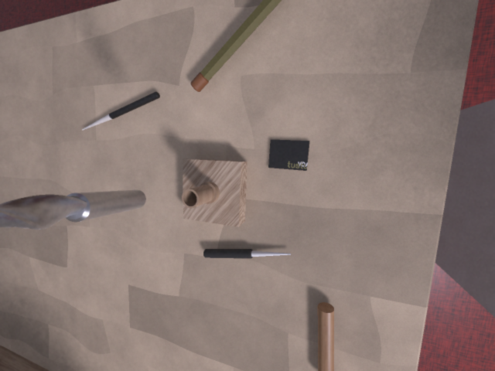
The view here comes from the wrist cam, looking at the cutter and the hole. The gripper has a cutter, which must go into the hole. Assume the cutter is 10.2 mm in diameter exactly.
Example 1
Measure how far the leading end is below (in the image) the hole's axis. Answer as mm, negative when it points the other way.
-8.8

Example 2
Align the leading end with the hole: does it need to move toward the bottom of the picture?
yes

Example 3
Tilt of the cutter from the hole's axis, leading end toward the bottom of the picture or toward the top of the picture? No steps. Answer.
down

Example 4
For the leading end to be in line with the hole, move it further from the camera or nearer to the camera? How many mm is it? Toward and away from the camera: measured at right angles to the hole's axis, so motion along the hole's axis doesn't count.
0.9 mm nearer

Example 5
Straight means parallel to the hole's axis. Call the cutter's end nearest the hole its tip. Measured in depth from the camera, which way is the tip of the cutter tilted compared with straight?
Away from the camera

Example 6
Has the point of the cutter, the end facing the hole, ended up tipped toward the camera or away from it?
Away from it
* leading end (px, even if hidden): (137, 198)
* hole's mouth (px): (190, 198)
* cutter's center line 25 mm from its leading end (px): (107, 203)
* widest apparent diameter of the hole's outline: 16 px
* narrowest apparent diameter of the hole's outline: 13 px
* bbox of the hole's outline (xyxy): [183, 190, 196, 206]
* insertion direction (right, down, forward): [0.32, -0.13, 0.94]
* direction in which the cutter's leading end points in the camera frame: [-0.01, -0.01, 1.00]
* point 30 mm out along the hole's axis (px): (162, 207)
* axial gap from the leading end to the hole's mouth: 44.6 mm
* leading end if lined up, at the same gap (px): (143, 214)
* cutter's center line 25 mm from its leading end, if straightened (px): (91, 209)
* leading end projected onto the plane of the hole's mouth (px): (185, 187)
